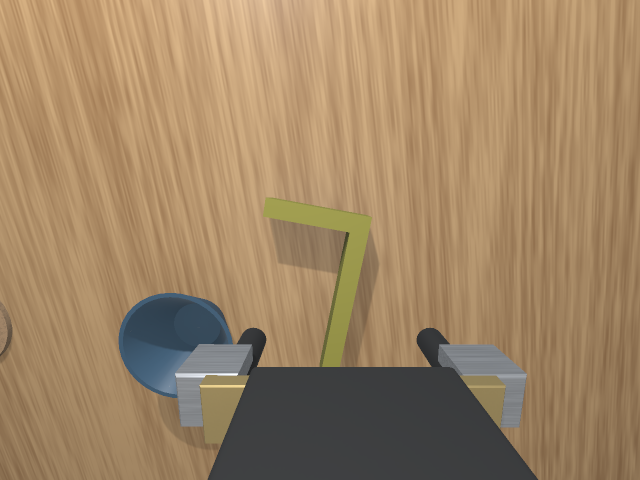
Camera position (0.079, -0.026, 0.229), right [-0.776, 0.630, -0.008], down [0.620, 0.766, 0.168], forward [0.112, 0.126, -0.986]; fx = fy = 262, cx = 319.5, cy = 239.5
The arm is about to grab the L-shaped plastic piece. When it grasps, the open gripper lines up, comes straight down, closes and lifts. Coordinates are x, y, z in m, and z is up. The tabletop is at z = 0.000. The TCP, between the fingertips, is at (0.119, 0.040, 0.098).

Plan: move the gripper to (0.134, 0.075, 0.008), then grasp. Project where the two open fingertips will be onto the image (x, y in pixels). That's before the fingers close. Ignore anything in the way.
(300, 322) and (389, 322)

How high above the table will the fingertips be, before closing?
0.008 m

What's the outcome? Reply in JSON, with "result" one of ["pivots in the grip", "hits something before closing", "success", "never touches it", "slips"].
{"result": "success"}
